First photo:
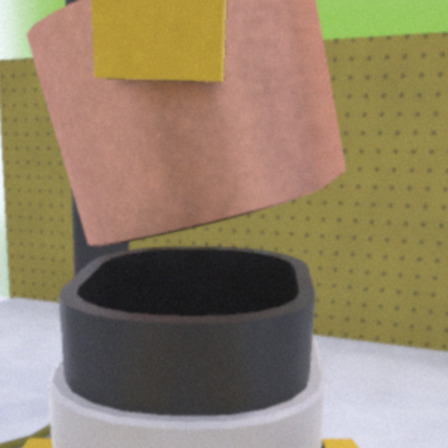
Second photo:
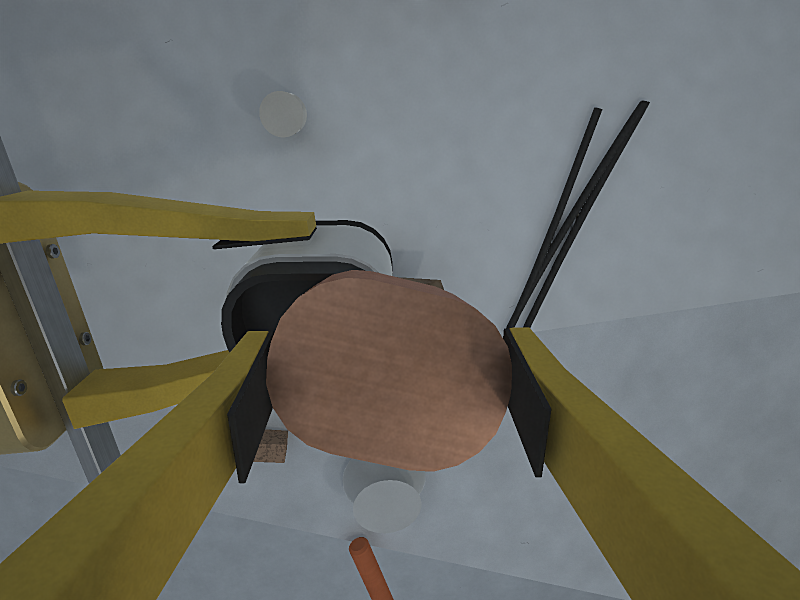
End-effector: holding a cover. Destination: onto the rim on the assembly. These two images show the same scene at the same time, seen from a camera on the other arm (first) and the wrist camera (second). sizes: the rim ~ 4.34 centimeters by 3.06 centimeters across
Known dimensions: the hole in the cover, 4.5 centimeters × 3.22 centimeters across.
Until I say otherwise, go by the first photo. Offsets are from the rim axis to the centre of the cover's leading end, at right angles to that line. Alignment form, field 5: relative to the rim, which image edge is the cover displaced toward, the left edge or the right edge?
Right edge
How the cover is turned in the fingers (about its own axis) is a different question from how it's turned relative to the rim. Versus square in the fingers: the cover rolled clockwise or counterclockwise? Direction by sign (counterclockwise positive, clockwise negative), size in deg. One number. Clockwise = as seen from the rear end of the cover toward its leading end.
-14
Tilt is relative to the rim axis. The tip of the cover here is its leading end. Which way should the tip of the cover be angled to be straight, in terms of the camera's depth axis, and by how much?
Away from the camera, 3°
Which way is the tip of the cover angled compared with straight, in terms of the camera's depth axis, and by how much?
Toward the camera, 3°
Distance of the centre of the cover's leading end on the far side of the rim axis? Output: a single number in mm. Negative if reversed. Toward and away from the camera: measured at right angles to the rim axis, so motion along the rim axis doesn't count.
21.7
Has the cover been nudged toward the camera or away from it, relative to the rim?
Away from it
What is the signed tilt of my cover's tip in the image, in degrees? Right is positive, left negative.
14°
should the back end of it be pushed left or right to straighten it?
right
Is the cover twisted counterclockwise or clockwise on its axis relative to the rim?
Clockwise
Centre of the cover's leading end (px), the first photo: [222, 204]
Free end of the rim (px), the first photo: [193, 276]
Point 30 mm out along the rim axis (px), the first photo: [193, 18]
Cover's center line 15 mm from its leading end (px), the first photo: [199, 103]
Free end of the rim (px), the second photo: [304, 328]
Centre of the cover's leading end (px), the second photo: [387, 347]
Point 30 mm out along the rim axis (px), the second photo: [281, 389]
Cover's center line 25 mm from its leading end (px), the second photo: [390, 373]
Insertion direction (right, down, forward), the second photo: [-0.03, -0.36, 0.93]
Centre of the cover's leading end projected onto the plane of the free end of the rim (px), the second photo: [387, 336]
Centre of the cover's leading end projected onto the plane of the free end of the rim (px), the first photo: [222, 246]
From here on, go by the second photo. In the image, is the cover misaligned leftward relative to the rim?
No
